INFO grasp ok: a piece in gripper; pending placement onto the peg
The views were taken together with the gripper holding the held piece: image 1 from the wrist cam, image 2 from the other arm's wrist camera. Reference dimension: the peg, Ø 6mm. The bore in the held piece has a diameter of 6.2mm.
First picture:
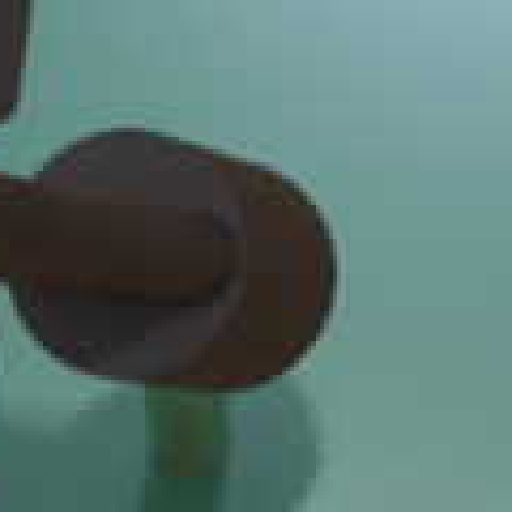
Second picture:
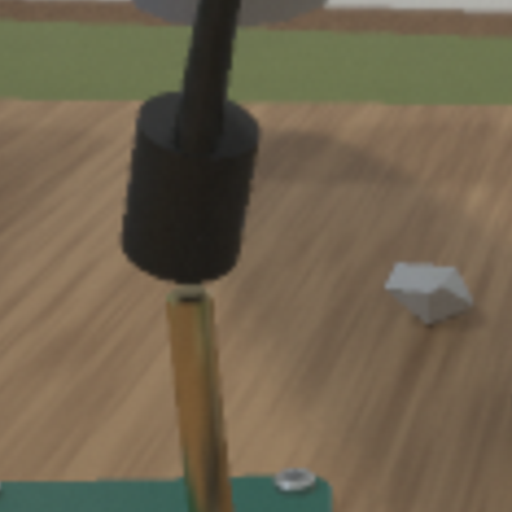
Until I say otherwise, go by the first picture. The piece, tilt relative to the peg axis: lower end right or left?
right

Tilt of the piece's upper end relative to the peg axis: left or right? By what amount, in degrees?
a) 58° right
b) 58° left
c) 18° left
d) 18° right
c

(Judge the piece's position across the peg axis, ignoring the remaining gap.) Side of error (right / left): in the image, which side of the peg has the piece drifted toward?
Right

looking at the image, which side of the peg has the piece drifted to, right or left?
right

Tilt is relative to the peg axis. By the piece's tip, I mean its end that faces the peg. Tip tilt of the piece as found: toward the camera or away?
As found, the tip is tilted 10° away from the camera.

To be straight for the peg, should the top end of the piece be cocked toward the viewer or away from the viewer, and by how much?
Away from the viewer, 10°
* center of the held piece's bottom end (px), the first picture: (222, 276)
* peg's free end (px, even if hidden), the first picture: (176, 303)
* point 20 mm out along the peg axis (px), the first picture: (167, 216)
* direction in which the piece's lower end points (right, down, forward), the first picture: [0.50, 0.07, 0.86]
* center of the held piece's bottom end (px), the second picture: (179, 249)
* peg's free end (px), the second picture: (188, 290)
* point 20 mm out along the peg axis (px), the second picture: (176, 132)
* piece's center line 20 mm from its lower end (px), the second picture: (201, 111)
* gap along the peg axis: 4.4 mm
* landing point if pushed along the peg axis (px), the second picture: (182, 282)
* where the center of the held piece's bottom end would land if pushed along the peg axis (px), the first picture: (223, 294)

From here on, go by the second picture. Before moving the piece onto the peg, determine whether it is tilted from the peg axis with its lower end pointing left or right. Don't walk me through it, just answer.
left

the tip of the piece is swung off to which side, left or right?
left

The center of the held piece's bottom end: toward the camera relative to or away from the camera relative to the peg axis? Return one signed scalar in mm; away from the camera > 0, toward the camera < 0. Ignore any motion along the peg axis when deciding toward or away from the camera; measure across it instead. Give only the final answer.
3.0
